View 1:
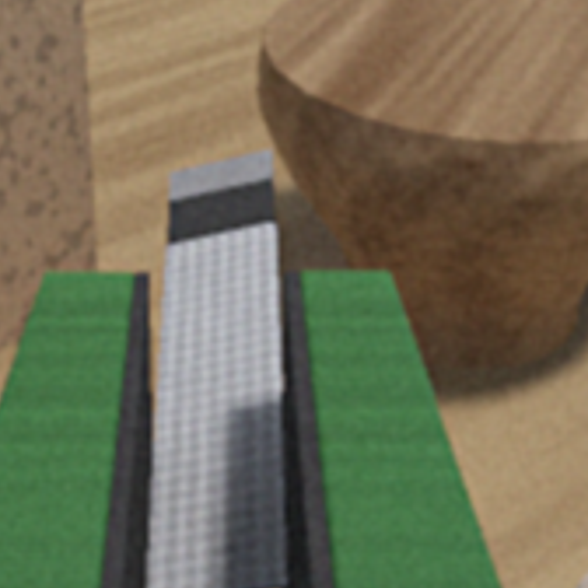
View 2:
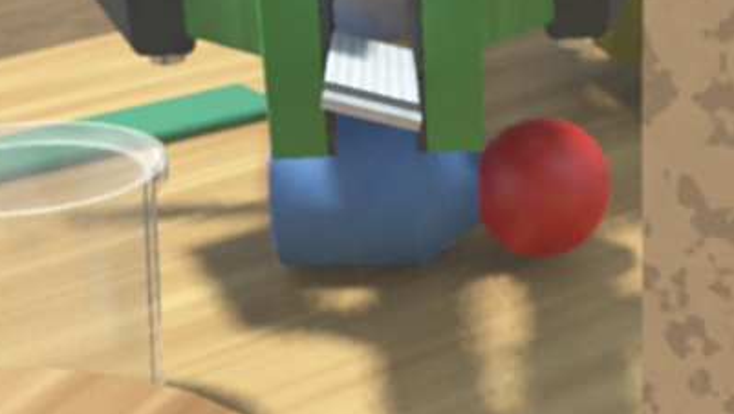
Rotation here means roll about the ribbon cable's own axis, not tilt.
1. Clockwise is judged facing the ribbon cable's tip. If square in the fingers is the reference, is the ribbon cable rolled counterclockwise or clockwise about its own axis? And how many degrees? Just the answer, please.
Clockwise, 16 degrees
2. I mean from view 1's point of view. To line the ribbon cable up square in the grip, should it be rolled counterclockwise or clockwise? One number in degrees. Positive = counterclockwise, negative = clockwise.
-16
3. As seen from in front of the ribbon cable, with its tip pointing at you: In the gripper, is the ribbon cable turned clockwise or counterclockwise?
Clockwise
